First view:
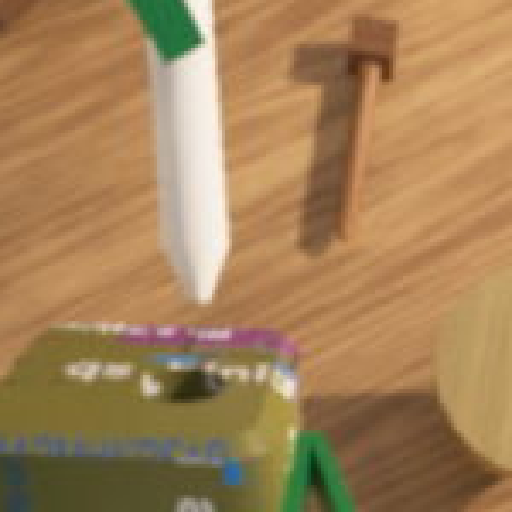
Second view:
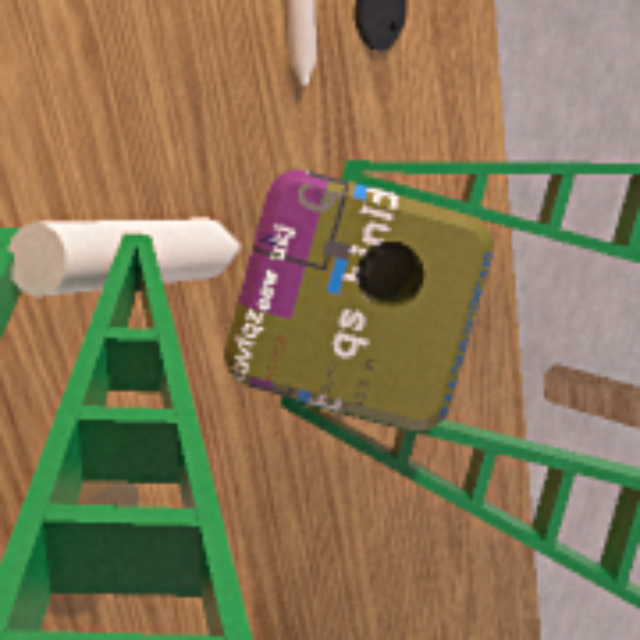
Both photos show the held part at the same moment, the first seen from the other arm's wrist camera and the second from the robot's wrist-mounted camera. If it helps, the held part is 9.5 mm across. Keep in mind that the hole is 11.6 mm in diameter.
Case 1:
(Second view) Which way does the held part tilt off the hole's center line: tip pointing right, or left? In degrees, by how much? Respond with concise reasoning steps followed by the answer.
Tip at [233, 247]
30 mm back along its center line: [125, 253]
If it were straight, that would be at [216, 257]
The difference has a component of 94.4 px left
At about 7.04 px/mm, that's 94.4 / 7.04 = 13.4 mm
Its back end leans asin(13.4 / 30) = 27° that way, so its tip points right
So: right, 27°
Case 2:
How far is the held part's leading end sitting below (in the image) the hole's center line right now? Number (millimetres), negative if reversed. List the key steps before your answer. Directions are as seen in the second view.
Tip at [233, 247], hole at [390, 274]
Gap along the axis ≈ 1.9 mm
Pushed straight in, it lands at [234, 246]
Its miss has a component of 28.7 px up in the image
Scale that way ≈ 5.87 px/mm
Offset = 28.7 / 5.87 = 4.9 mm
So: -4.9
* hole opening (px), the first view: [182, 385]
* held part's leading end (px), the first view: [199, 303]
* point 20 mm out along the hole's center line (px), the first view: [173, 231]
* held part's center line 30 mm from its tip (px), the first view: [185, 103]
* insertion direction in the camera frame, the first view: [-0.04, 0.90, 0.42]
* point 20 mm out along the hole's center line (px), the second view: [397, 284]
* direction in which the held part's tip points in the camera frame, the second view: [0.41, -0.03, 0.91]
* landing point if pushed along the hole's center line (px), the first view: [200, 315]
